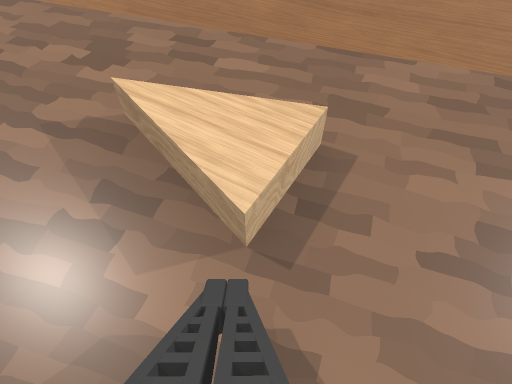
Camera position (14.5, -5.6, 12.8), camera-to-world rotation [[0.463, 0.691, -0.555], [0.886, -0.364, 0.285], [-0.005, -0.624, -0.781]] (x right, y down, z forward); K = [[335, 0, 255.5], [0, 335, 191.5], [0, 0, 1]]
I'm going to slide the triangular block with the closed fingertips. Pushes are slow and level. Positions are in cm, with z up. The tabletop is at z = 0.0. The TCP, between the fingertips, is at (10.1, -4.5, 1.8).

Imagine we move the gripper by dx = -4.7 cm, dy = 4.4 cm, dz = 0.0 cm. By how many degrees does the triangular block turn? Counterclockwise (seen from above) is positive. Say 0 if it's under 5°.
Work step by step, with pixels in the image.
The push goes from (227, 291) to (273, 160).
In the image, it goes mostly up.
The center of mass is at (224, 143). Projected to the push's height, it's at (223, 135).
The push's line passes right of the center of mass.
Pushing up, right of the center of mass, turns it counterclockwise.
Answer: 21

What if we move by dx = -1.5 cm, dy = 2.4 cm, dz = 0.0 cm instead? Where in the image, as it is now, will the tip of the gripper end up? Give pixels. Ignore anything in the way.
(267, 230)

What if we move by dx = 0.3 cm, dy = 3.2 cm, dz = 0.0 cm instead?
(311, 258)
